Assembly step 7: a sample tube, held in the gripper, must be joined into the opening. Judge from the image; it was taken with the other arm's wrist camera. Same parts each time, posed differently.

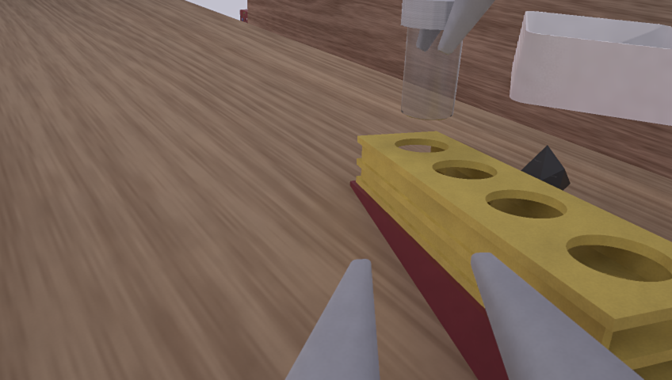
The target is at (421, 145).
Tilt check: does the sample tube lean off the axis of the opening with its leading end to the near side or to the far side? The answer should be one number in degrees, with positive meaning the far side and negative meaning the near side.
5
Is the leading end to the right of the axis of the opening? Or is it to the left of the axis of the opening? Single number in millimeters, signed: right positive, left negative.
1.3
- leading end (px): (426, 113)
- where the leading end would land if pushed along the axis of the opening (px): (423, 147)

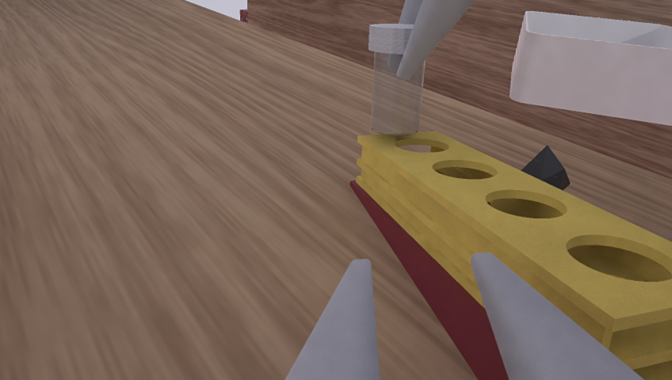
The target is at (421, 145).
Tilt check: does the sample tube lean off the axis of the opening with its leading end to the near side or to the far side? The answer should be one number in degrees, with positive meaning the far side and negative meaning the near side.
3
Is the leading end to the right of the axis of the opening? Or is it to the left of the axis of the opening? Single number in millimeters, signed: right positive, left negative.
-16.3
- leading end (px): (394, 129)
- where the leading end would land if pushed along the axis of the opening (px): (394, 138)

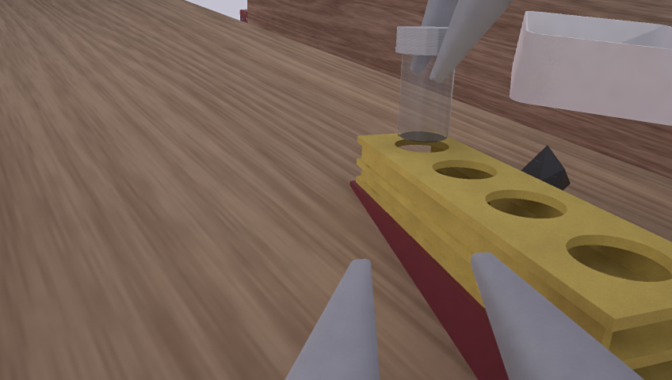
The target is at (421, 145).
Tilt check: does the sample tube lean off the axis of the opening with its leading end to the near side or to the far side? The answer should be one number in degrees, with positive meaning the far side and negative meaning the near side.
0
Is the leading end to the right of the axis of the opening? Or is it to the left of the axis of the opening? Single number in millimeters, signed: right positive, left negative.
0.0
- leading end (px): (422, 136)
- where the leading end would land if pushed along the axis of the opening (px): (421, 145)

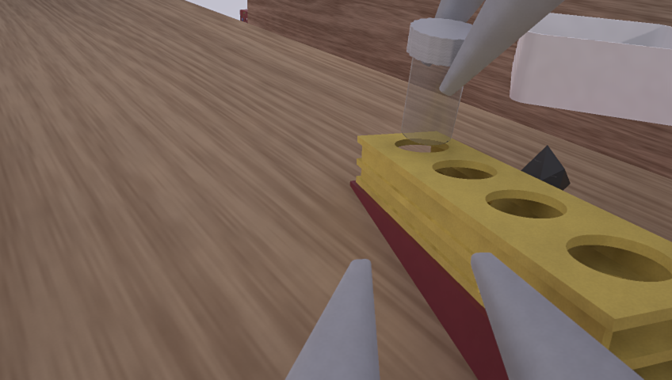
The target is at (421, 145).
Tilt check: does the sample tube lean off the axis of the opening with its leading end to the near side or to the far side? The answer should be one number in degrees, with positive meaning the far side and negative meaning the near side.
14
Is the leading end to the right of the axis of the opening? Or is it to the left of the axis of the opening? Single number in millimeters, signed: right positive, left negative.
1.9
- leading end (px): (426, 133)
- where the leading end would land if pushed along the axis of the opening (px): (425, 146)
